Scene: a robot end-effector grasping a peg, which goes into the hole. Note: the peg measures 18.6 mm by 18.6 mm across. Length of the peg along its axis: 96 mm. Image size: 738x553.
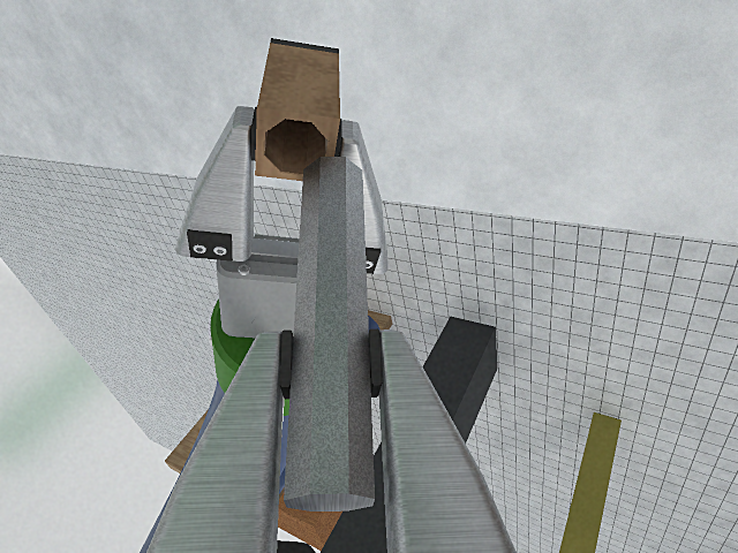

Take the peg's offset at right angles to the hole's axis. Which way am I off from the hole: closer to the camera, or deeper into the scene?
Deeper into the scene.
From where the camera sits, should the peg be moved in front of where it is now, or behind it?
in front
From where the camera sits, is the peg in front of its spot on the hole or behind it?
behind
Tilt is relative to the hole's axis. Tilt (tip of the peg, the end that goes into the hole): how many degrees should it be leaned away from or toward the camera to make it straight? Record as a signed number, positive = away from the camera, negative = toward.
8°
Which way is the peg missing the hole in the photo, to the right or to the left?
It's missing it to the right.
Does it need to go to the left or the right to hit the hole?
left
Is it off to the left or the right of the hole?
right
